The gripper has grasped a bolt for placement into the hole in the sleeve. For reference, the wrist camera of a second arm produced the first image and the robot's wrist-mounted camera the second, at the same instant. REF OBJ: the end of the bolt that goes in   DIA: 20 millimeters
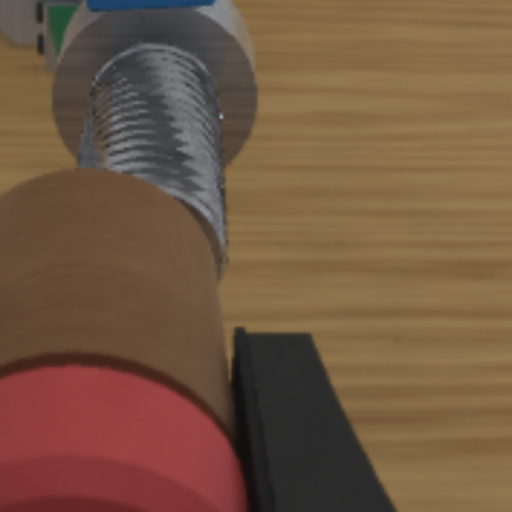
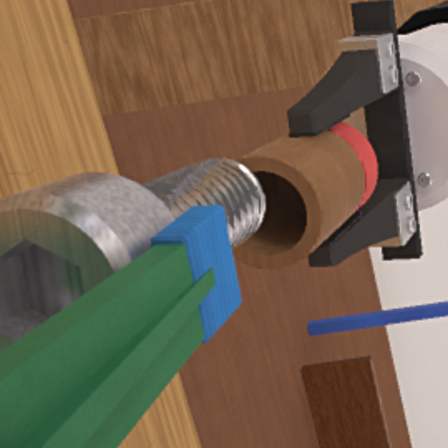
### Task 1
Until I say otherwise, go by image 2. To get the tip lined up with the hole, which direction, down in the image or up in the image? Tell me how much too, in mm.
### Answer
Down, 6.0 mm
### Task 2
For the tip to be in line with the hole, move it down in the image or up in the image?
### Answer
Down
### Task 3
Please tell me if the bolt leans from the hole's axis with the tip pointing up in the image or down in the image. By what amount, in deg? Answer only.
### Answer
Down, 3°
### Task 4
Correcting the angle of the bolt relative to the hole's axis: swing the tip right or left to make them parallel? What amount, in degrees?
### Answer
0°
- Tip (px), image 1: (144, 258)
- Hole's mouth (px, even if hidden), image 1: (87, 282)
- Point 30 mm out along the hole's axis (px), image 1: (93, 162)
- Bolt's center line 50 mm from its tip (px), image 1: (154, 92)
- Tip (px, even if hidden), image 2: (223, 201)
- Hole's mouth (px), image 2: (264, 213)
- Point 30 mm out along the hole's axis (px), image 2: (205, 255)
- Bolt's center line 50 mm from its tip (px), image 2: (90, 269)
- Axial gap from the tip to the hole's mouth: 11.5 mm
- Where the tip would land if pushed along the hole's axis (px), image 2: (245, 187)
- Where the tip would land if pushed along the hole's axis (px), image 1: (146, 311)
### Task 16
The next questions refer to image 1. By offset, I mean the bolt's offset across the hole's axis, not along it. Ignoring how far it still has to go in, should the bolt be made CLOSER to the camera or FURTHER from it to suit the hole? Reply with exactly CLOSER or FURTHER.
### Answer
CLOSER
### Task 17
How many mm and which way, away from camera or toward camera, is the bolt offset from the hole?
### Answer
3.7 mm away from the camera.
